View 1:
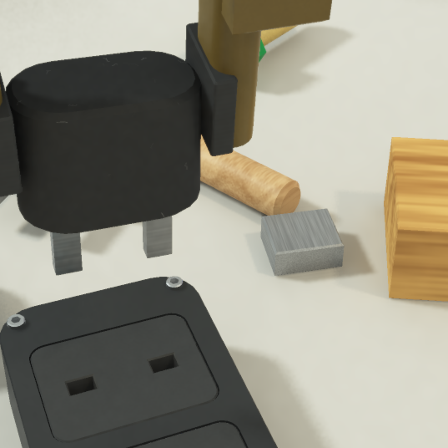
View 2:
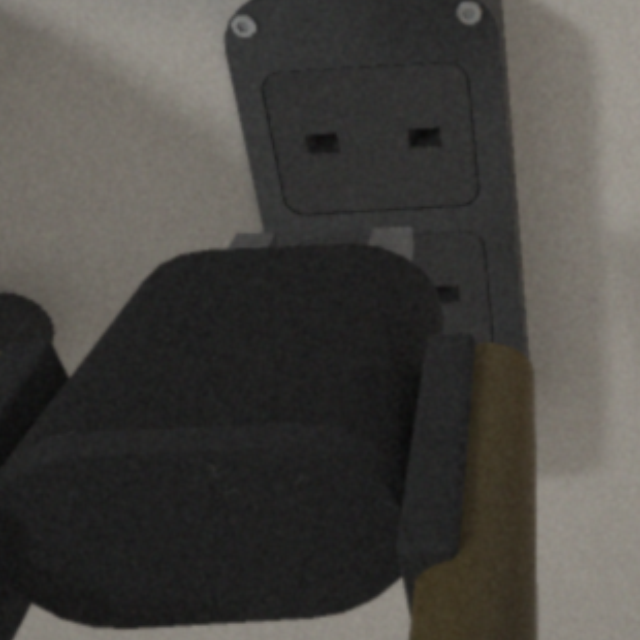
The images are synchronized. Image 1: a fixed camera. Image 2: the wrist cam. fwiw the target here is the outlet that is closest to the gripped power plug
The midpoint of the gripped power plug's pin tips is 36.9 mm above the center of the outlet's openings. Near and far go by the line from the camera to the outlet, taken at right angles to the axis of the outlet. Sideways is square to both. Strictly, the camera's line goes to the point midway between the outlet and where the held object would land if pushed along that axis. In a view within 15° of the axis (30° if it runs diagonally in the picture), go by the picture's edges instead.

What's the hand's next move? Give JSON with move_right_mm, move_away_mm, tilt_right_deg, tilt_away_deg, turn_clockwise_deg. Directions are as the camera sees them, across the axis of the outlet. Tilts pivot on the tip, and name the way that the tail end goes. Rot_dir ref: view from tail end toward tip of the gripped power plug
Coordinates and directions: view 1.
{"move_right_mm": 0.4, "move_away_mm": -2.1, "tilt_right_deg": -1, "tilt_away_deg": -2, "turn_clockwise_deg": -2}
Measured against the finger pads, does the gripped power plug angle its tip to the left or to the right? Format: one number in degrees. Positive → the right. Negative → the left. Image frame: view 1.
-2
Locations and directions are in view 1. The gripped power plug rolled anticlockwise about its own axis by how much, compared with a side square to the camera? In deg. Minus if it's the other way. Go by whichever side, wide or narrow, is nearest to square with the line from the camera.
11
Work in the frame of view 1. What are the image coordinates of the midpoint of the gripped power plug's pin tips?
x=113, y=261
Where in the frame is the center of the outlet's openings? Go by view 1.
x=123, y=373
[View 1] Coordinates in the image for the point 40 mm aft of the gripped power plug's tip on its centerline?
x=106, y=119
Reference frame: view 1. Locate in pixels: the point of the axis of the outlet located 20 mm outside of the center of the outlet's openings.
x=119, y=317
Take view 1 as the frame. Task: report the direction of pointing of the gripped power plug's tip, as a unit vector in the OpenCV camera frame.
[-0.06, 0.83, 0.56]
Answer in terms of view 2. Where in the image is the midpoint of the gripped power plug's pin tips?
x=326, y=239
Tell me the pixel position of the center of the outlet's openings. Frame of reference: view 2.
x=373, y=141
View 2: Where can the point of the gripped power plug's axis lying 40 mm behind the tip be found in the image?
x=238, y=453
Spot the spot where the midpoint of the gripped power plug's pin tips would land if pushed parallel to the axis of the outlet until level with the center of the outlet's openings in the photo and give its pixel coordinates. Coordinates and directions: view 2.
x=372, y=132
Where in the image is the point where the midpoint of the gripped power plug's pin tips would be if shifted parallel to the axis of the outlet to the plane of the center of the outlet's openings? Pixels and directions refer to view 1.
x=121, y=367
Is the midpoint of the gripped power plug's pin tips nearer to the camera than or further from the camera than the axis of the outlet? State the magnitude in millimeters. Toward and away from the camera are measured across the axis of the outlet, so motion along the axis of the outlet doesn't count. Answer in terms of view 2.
nearer, 1.9 mm
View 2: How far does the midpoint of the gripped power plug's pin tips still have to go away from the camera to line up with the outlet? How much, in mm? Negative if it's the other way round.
1.9
